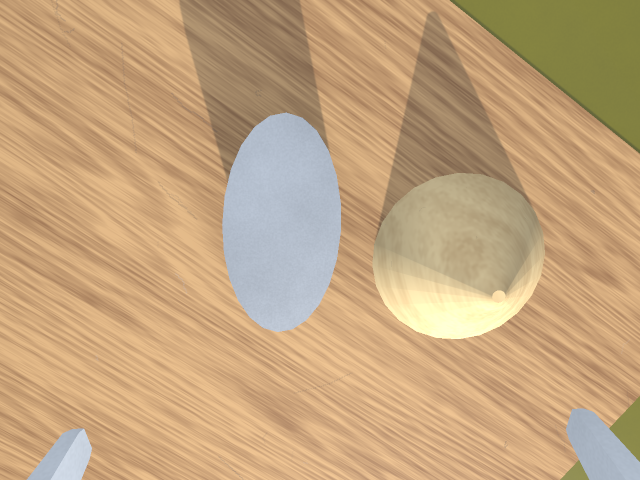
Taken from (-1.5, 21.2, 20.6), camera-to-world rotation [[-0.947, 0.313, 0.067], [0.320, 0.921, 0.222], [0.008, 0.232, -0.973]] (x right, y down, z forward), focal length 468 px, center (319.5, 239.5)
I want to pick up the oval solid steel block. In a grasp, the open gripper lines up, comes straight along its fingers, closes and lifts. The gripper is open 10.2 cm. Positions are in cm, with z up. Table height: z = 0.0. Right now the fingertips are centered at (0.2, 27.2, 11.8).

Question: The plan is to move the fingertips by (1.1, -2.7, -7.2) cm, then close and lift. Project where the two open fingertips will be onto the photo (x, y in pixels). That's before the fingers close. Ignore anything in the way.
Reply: (124, 250) and (415, 238)

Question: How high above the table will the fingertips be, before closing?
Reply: 4.6 cm

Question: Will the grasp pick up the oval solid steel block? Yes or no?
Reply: No

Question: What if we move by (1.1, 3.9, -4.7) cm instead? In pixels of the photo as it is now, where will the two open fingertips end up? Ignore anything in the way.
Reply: (177, 453) and (486, 441)

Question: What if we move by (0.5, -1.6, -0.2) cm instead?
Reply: (34, 375) and (524, 355)

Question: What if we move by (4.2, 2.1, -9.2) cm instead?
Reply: (122, 366) and (365, 356)

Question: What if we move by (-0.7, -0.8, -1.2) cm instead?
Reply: (126, 364) and (564, 347)

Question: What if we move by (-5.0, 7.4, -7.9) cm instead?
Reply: (372, 428) and (624, 418)

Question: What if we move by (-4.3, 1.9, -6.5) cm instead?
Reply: (311, 327) and (602, 315)
